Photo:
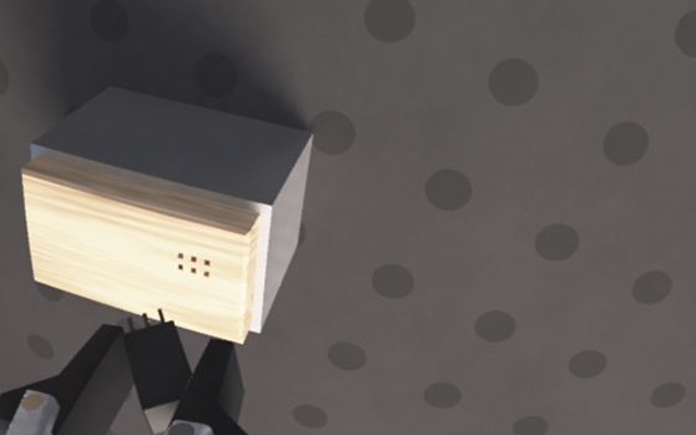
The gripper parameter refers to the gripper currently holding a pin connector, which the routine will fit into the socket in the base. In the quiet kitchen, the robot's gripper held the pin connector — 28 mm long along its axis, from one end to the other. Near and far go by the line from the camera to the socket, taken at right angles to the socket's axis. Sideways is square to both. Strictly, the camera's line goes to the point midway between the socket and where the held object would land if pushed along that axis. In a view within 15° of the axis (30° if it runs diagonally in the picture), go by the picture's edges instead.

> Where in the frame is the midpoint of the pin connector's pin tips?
(146, 320)
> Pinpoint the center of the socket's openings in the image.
(193, 265)
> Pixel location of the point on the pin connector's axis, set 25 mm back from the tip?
(172, 403)
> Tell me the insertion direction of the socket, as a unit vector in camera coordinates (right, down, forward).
[0.03, -0.40, 0.91]
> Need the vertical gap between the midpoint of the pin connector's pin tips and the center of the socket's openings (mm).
22.7 mm
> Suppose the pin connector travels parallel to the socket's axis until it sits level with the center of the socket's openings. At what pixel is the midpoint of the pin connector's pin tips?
(183, 263)
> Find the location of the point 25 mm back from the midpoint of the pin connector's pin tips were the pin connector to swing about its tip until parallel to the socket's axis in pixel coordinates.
(98, 399)
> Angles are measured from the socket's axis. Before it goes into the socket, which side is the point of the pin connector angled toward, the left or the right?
It's angled toward the left.
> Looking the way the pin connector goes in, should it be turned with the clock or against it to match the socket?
With it
